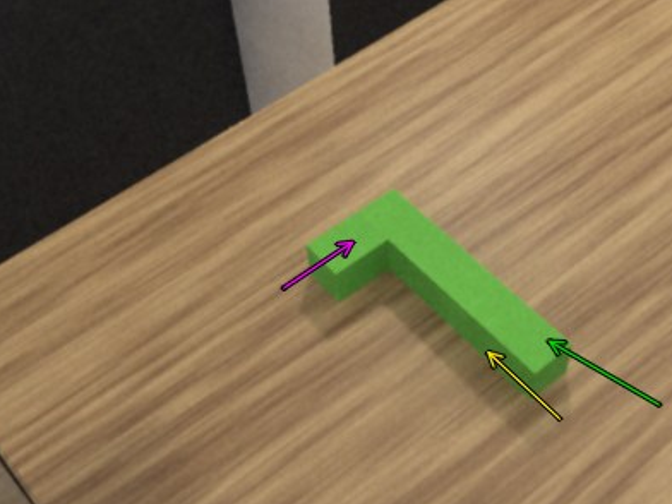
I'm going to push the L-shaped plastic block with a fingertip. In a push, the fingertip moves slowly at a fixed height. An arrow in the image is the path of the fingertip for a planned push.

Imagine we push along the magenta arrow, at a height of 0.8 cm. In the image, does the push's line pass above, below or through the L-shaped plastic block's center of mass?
Above it

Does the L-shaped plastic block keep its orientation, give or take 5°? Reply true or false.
false
